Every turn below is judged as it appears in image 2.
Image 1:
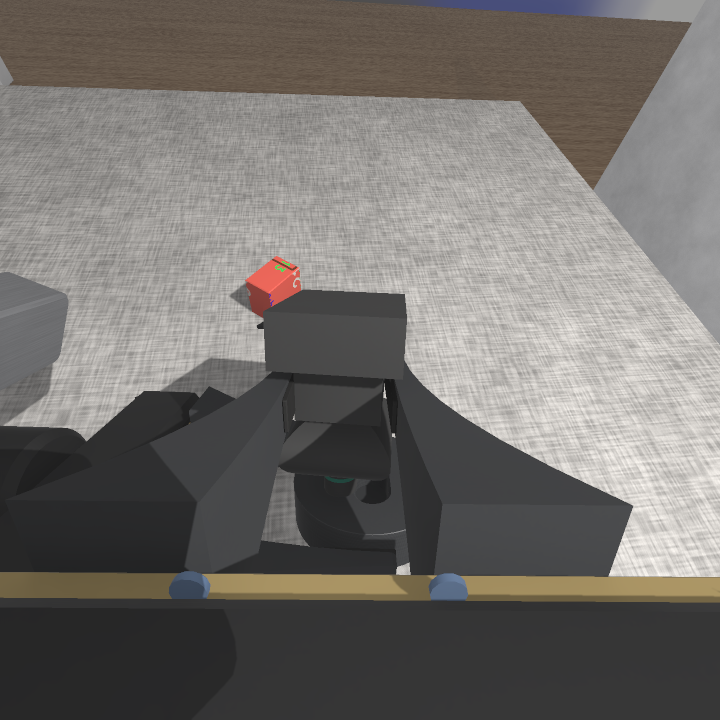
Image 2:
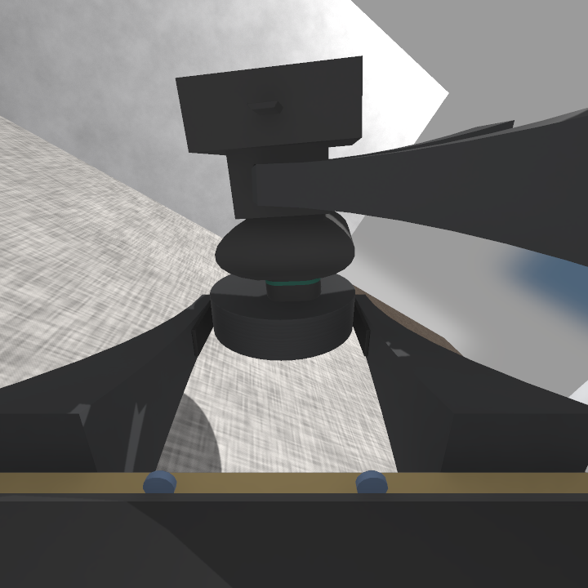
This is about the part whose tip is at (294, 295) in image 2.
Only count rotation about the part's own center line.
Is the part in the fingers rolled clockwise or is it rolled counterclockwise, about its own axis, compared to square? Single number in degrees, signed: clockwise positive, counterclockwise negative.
5.8
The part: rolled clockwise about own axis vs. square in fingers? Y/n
Yes
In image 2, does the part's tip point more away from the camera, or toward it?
Away
